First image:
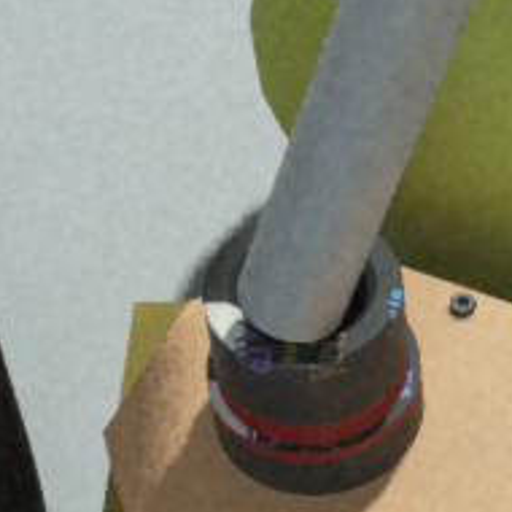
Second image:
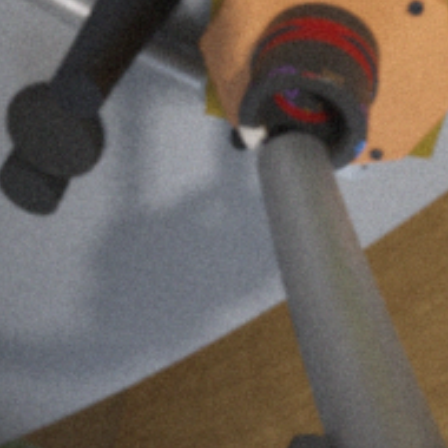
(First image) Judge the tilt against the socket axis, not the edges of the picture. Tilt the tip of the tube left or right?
Right
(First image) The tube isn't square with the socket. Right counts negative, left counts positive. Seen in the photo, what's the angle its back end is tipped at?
-19°
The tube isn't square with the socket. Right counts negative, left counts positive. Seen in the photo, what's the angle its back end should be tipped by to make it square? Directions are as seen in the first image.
19°
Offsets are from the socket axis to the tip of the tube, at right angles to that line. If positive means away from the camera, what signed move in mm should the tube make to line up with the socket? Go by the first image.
+7.3 mm
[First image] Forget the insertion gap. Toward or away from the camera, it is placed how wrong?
Too much toward the camera
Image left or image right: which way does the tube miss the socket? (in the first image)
Image left
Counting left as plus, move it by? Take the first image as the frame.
-2.4 mm
